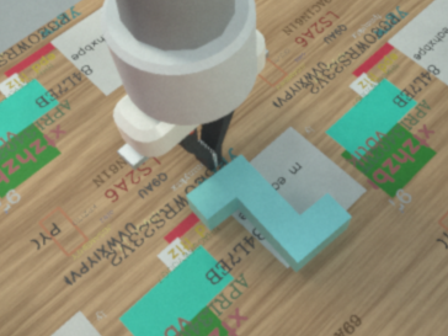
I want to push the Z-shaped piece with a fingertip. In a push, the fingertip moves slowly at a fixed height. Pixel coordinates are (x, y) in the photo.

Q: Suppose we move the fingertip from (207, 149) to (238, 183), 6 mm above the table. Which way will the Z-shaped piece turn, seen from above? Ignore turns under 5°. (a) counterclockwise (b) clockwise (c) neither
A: c
